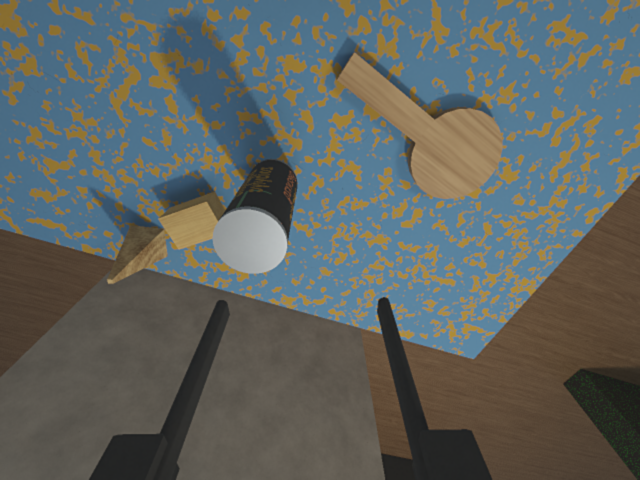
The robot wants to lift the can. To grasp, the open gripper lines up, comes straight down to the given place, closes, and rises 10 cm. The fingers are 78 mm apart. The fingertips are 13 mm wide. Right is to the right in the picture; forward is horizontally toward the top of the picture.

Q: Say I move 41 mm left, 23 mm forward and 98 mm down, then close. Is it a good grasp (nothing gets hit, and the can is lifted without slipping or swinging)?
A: No.

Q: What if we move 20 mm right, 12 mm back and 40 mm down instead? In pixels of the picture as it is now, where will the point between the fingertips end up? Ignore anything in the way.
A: [336, 279]

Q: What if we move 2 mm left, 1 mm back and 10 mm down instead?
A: [300, 295]

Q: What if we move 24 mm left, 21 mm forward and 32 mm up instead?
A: [239, 321]

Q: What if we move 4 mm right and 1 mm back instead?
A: [311, 309]
